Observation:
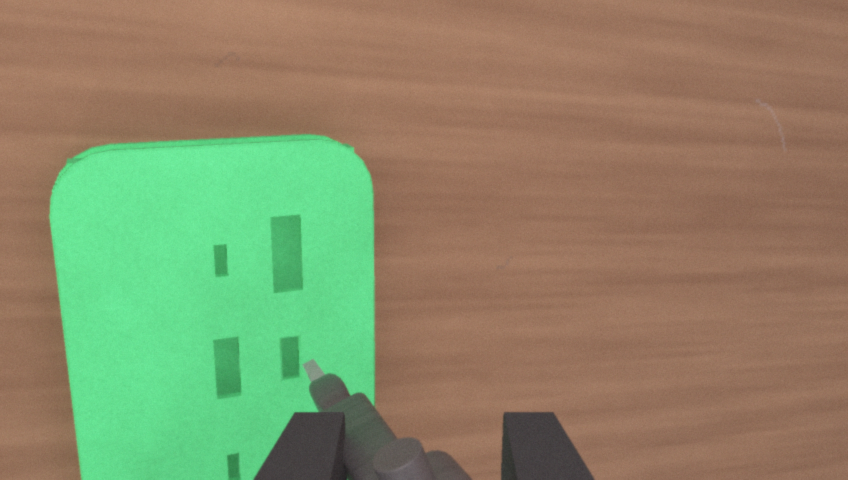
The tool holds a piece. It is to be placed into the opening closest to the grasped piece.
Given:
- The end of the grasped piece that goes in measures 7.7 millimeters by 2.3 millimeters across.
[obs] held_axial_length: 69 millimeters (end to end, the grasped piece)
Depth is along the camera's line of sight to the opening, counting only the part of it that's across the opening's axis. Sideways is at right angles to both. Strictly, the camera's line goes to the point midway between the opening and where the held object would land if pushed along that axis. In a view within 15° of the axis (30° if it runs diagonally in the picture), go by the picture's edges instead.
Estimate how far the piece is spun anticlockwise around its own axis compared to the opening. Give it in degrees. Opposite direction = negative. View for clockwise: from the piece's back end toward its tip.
21

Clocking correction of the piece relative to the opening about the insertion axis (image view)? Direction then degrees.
CW 21 deg

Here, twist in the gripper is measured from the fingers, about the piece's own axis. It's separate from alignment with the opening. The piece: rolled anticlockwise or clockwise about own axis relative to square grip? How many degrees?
22 degrees anticlockwise

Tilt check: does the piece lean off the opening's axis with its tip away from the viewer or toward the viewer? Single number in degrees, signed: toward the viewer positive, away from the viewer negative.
-4

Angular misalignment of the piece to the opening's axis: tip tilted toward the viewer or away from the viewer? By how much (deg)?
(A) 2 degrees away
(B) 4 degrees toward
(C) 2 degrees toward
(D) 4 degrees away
D

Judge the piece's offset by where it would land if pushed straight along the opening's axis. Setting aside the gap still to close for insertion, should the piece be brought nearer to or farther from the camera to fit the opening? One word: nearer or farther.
nearer

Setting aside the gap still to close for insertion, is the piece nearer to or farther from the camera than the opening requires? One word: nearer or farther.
farther
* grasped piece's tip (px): [315, 378]
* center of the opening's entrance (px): [291, 358]
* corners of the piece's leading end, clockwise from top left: [301, 363], [312, 357], [329, 392], [318, 397]
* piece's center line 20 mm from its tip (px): [344, 419]
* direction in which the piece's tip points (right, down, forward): [-0.36, -0.19, 0.91]
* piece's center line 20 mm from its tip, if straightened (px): [345, 428]
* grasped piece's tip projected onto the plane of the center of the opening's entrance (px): [303, 358]
